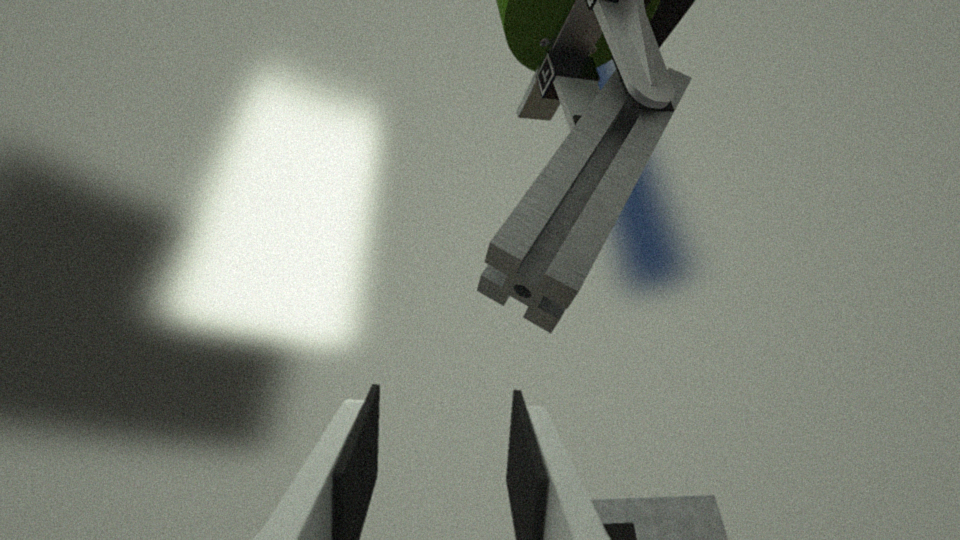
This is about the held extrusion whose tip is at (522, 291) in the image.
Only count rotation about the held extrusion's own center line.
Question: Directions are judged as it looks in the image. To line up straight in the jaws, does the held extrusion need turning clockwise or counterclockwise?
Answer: Clockwise
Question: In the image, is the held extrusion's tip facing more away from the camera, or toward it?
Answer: Toward
